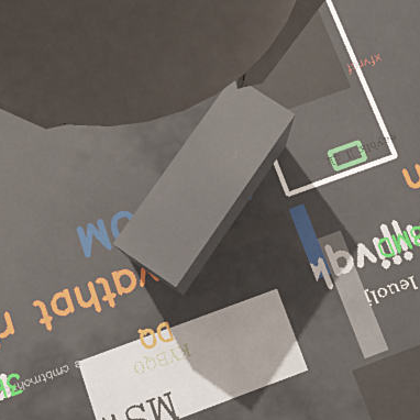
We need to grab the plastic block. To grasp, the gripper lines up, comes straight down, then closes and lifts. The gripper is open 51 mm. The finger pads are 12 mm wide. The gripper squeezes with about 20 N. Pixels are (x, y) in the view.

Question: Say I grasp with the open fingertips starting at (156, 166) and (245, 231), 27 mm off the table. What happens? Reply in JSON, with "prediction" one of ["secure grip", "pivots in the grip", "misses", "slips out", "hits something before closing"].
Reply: {"prediction": "secure grip"}
